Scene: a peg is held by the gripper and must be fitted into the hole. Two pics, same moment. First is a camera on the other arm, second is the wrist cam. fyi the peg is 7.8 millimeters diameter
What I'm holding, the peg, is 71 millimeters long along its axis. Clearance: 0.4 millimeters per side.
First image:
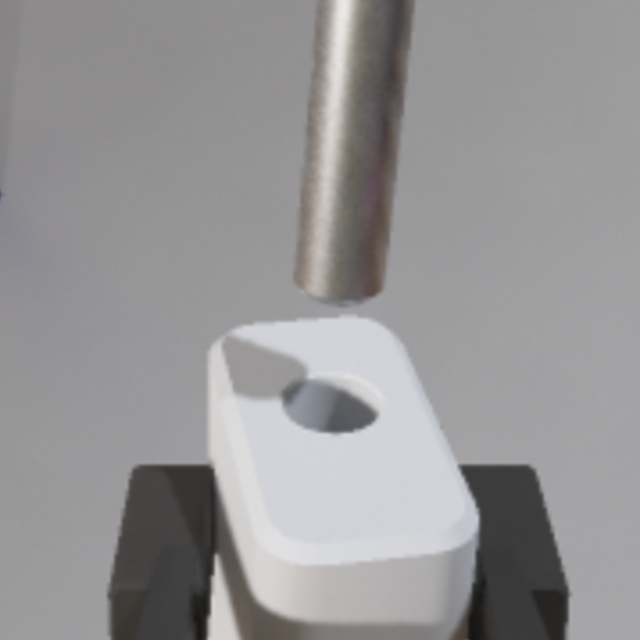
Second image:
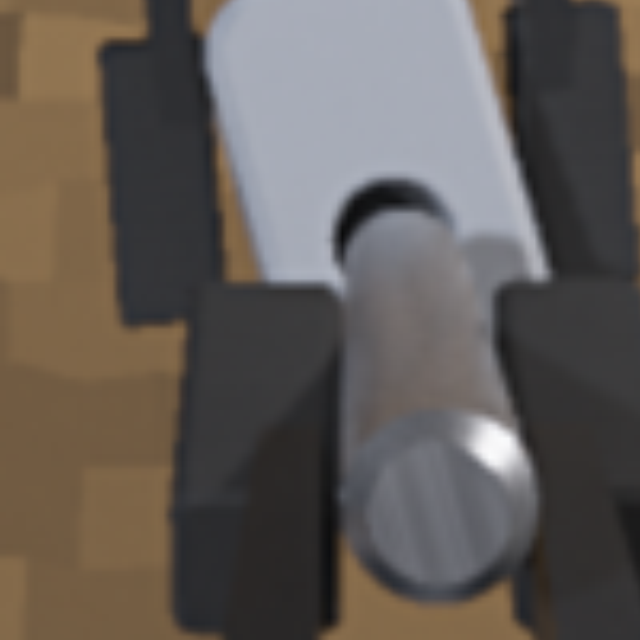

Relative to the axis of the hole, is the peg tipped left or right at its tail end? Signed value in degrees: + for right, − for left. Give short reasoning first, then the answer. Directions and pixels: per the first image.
Leading end at (338, 292)
20 mm back along its center line: (359, 66)
If it were straight, that would be at (348, 76)
The difference has a component of 11.4 px right
At about 12.57 px/mm, that's 11.4 / 12.57 = 0.9 mm
Its tail end leans asin(0.9 / 20) = 3° that way, so its leading end points left
So: 3
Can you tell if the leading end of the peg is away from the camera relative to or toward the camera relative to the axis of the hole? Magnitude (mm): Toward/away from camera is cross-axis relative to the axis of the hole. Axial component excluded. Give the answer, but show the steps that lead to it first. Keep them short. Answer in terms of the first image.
Leading end at (338, 292), hole at (332, 401)
Gap along the axis ≈ 10.0 mm
Pushed straight in, it lands at (333, 390)
Its miss has a component of 11.8 px away from the camera
Scale that way ≈ 6.67 px/mm
Offset = 11.8 / 6.67 = 1.8 mm
So: away, 1.8 mm
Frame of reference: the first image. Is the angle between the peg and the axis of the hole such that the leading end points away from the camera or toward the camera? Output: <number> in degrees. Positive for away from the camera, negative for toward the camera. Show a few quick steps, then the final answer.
If it were straight, the peg would be seen about 58° from end-on
It's seen about 66° from end-on
Its tail end leans 66 - 58 = 8° away from the camera, so its leading end points toward the camera
So: -8
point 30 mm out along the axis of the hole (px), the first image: (346, 85)
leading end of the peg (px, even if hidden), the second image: (403, 269)
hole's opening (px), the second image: (394, 241)
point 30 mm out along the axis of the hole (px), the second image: (424, 240)
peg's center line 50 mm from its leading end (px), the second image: (424, 412)
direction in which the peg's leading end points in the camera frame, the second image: [0.01, 0.03, 1.00]
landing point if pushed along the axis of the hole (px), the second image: (394, 267)
